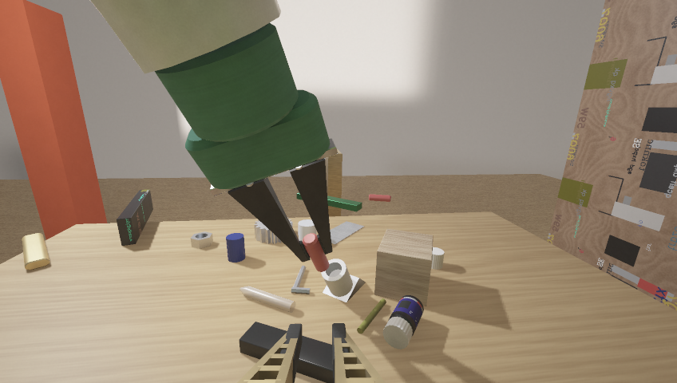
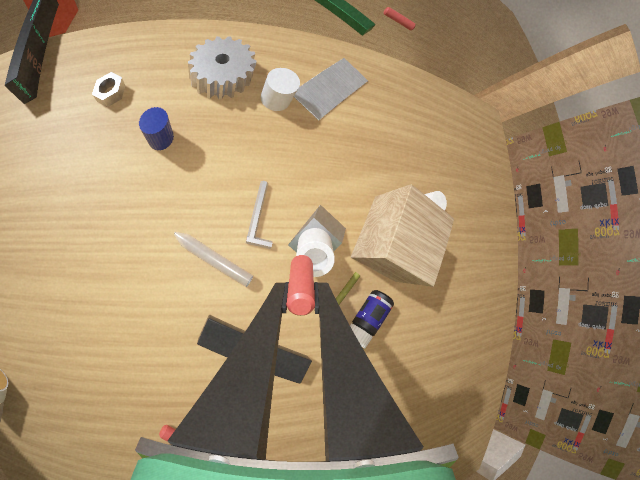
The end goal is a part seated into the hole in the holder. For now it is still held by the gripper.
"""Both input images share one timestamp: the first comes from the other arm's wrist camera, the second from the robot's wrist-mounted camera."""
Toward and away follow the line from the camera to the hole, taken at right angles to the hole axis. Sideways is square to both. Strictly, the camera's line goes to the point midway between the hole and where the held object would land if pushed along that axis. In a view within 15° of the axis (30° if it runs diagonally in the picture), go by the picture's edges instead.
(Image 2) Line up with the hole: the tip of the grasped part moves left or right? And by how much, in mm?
9 mm right

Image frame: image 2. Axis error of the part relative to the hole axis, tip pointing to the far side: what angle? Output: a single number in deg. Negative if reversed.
-3

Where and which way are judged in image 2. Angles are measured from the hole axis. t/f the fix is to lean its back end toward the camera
true

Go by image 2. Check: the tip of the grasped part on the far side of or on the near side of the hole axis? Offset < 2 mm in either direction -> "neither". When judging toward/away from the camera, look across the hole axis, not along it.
neither

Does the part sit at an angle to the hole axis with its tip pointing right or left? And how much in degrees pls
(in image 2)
1° left

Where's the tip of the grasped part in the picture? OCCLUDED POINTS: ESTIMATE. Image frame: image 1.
[322, 266]

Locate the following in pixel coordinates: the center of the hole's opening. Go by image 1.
[333, 269]

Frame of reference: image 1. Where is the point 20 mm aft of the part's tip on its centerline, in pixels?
[317, 255]

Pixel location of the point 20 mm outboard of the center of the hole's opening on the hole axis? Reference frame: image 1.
[328, 258]

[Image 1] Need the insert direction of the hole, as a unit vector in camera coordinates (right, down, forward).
[0.24, 0.73, 0.64]

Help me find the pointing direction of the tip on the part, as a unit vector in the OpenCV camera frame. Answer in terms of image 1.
[0.21, 0.71, 0.68]

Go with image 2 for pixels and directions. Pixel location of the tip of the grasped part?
[301, 263]

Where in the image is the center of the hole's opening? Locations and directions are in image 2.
[315, 259]

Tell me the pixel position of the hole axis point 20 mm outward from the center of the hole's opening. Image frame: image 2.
[315, 272]

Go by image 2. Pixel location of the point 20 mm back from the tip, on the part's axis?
[301, 278]

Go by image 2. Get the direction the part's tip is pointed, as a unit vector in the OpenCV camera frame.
[-0.01, -0.39, 0.92]

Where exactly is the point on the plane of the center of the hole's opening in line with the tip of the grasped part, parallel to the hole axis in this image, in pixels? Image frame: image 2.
[302, 258]

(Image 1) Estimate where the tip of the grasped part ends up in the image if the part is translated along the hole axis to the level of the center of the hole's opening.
[325, 271]

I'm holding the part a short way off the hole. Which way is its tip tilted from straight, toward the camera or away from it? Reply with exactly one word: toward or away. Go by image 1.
away

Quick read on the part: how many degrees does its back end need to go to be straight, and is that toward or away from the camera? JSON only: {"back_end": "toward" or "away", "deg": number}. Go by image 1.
{"back_end": "away", "deg": 3}
